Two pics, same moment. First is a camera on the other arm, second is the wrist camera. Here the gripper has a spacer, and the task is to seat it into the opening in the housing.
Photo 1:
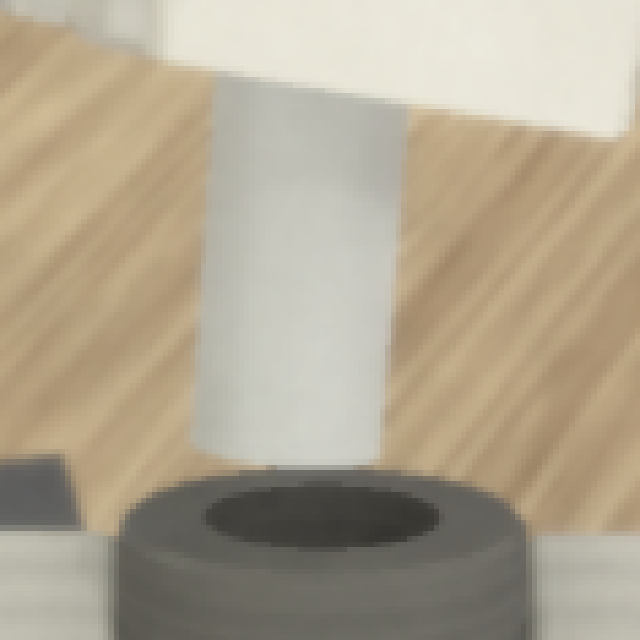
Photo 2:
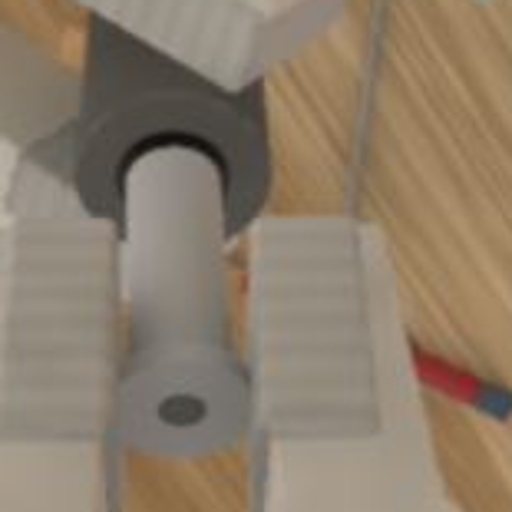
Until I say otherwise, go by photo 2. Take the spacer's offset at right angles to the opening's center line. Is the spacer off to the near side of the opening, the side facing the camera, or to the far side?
near
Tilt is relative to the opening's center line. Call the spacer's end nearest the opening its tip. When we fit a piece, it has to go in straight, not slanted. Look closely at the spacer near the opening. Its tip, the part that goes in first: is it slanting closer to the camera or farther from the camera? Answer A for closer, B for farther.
A
